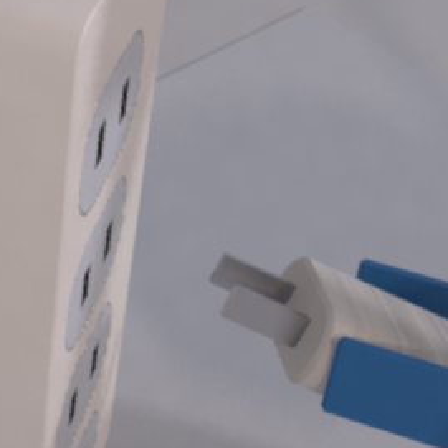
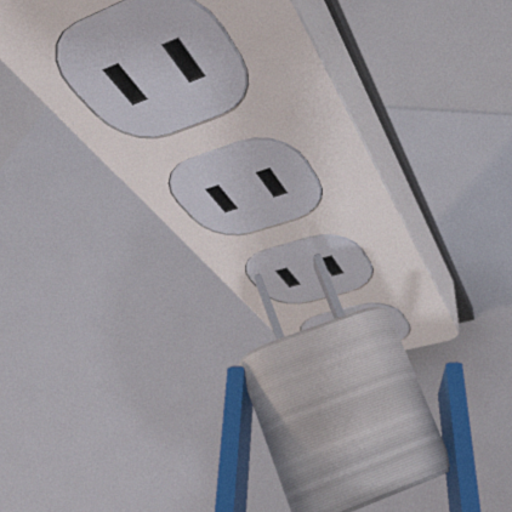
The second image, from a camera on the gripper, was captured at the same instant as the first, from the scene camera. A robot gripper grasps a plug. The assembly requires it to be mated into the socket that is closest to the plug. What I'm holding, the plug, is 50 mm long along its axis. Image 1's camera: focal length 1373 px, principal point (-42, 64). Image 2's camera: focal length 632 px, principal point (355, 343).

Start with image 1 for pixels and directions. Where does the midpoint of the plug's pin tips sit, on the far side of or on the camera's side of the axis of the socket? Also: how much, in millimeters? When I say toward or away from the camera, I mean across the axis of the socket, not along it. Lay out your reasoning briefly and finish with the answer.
Image 1: leading end at (221, 282), socket at (97, 262)
Image 2: leading end at (287, 269), socket at (246, 191)
Let g be the gap along the axis, d the offset away from image 1's camera, and s the offset downward in image 1
s ≈ -3.1 mm
In image 1 it looks 22.6 mm out along the axis: 0.98 g + 0.18 d = 22.6
In image 2 it looks 9.5 mm across the axis (right is positive): 0.98 d - 0.19 s = 9.5
Solving: g = 21.4 mm, d = 9.1 mm
=> far side, 9.1 mm
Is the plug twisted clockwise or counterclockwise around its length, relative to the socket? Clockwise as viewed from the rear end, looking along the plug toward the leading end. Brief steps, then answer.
Across its leading end, its midline runs from (213, 296) to (229, 268)
Matched to the socket, that would run from (212, 292) to (230, 272)
So it's rolled about 22° clockwise
=> clockwise
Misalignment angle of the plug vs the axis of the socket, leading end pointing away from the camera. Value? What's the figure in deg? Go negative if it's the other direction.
-25
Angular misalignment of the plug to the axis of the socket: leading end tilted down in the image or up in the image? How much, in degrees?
up, 7°
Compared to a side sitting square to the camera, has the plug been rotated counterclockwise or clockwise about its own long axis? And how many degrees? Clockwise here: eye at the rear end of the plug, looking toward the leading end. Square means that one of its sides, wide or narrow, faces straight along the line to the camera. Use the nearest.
counterclockwise, 21°
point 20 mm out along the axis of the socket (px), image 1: (205, 296)
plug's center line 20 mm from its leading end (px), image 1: (317, 325)
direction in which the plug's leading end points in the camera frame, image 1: [-0.90, -0.41, -0.11]
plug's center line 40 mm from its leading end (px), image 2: (358, 452)
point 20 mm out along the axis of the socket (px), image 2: (240, 263)
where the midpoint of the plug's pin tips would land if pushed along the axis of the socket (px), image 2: (290, 192)
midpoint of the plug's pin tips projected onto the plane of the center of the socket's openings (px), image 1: (110, 248)
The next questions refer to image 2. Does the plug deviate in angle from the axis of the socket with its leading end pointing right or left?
left
